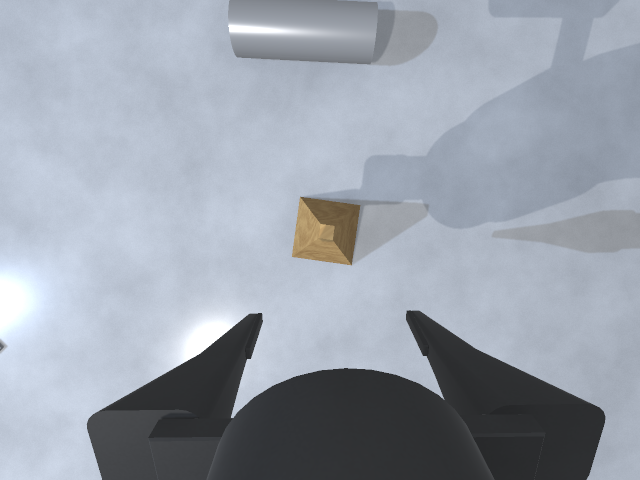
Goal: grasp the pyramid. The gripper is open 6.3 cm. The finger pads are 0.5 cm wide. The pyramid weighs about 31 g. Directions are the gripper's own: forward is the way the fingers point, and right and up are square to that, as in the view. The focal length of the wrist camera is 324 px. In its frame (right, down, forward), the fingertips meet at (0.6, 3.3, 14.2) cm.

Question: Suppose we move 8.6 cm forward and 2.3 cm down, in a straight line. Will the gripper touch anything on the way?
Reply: No.
